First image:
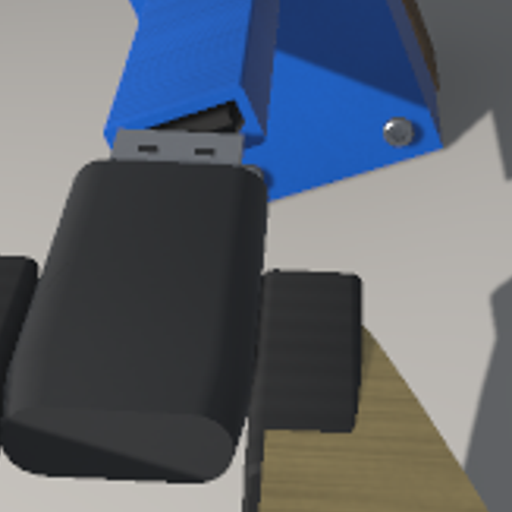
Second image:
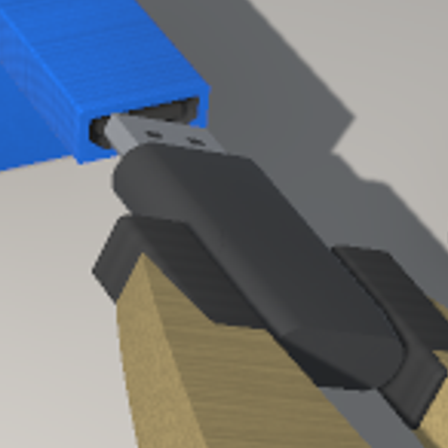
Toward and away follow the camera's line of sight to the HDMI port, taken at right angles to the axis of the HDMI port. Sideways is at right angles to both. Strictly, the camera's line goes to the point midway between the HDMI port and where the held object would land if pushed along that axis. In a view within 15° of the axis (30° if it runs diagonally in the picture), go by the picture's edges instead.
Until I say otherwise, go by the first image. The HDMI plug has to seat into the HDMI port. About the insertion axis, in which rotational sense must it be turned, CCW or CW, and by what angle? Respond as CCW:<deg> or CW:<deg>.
CCW:23

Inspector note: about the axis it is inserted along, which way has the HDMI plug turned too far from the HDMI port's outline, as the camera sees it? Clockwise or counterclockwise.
clockwise
